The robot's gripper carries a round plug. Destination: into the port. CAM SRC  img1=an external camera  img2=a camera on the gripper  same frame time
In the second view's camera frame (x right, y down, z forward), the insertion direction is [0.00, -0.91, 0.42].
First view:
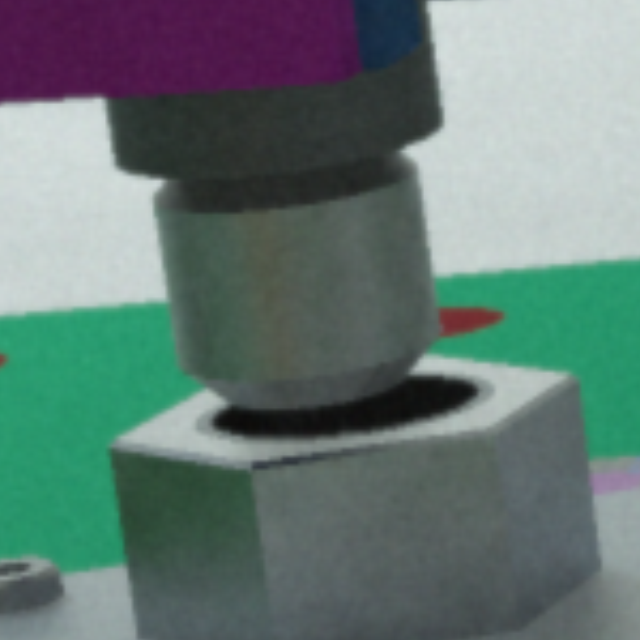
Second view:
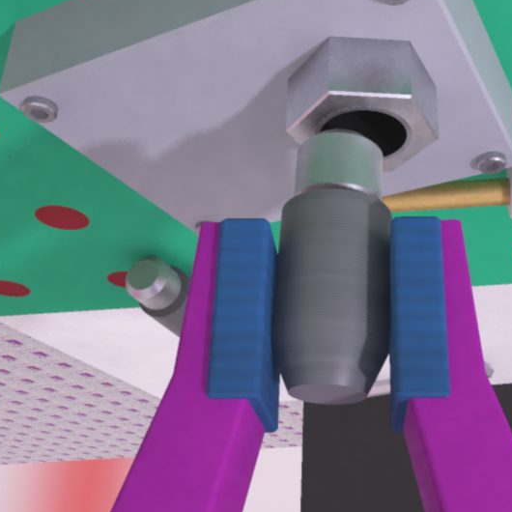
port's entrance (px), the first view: (345, 406)
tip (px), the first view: (315, 384)
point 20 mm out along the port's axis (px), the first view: (298, 60)
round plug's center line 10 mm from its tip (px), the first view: (290, 212)
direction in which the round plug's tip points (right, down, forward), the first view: [0.10, 0.94, 0.33]
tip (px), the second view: (340, 146)
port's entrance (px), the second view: (363, 136)
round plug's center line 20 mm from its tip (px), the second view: (335, 248)
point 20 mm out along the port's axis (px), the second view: (363, 237)
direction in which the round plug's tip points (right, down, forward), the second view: [0.04, -0.91, 0.42]
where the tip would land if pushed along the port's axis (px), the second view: (340, 135)
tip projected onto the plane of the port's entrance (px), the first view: (320, 422)
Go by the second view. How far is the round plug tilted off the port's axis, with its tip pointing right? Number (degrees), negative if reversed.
2.2
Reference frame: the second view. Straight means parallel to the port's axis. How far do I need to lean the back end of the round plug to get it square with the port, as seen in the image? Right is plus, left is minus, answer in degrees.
2.2°
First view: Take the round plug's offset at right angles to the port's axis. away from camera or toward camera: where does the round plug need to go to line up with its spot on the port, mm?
away from camera, 3.7 mm
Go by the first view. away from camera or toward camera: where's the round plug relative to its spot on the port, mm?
toward camera, 3.7 mm
